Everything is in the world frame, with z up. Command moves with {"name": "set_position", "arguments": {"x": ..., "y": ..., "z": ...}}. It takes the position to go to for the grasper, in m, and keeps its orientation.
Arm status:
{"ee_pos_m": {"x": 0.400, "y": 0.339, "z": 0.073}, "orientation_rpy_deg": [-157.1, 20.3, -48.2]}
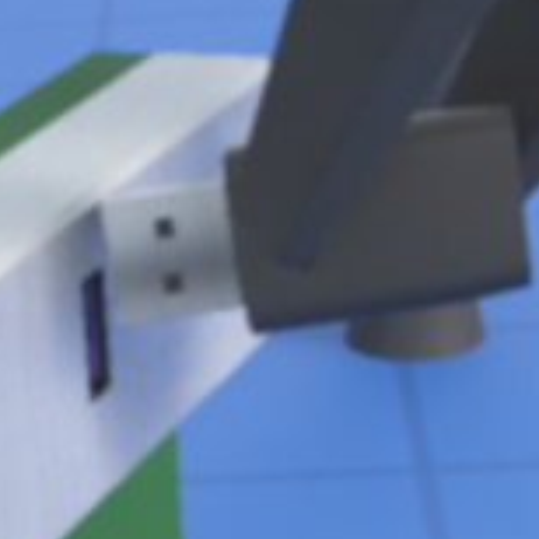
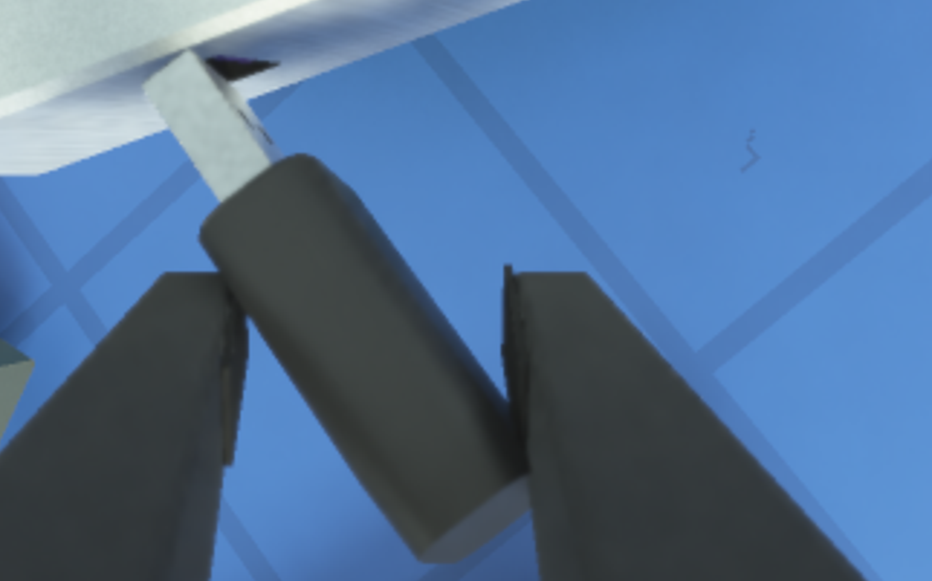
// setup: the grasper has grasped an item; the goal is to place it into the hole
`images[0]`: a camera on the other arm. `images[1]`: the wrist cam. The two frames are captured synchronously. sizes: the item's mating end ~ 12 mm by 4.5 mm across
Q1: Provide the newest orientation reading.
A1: [-157.1, 20.3, -48.2]
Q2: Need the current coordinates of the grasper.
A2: {"x": 0.400, "y": 0.339, "z": 0.073}
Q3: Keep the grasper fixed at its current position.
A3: {"name": "set_position", "arguments": {"x": 0.400, "y": 0.339, "z": 0.073}}
